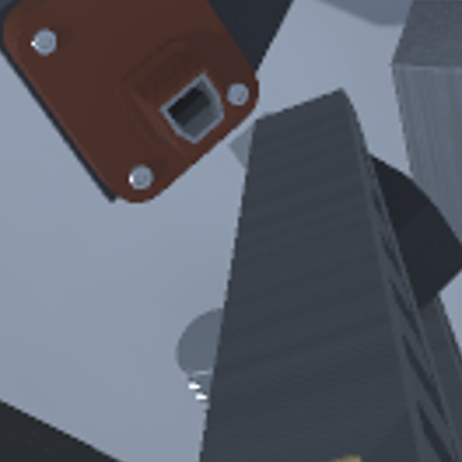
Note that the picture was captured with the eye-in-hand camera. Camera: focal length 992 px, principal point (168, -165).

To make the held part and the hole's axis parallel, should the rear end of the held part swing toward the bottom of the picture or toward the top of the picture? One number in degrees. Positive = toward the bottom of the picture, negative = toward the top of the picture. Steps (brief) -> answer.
Tip at (259, 145)
30 mm back along its center line: (364, 217)
If it were straight, that would be at (366, 214)
The difference has a component of 2.4 px toward the bottom of the picture
At about 8.15 px/mm, that's 2.4 / 8.15 = 0.3 mm
Its rear end leans asin(0.3 / 30) = 1° that way, so its tip points toward the top of the picture
Answer: -1
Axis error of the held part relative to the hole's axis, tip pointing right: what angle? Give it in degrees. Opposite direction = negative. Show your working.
Tip at (259, 145)
30 mm back along its center line: (364, 217)
If it were straight, that would be at (366, 214)
The difference has a component of 2.7 px left
At about 7.11 px/mm, that's 2.7 / 7.11 = 0.4 mm
Its rear end leans asin(0.4 / 30) = 1° that way, so its tip points right
Answer: 1
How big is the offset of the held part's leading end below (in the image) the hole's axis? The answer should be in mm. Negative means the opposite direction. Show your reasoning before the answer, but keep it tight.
Tip at (259, 145), hole at (195, 110)
Gap along the axis ≈ 24.9 mm
Pushed straight in, it lands at (196, 105)
Its miss has a component of 5.3 px toward the top of the picture
Scale that way ≈ 5.73 px/mm
Offset = 5.3 / 5.73 = 0.9 mm
Answer: -0.9
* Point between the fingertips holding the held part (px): (333, 167)
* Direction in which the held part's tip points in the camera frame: [-0.34, 0.00, 0.94]
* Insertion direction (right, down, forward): [-0.35, 0.01, 0.94]
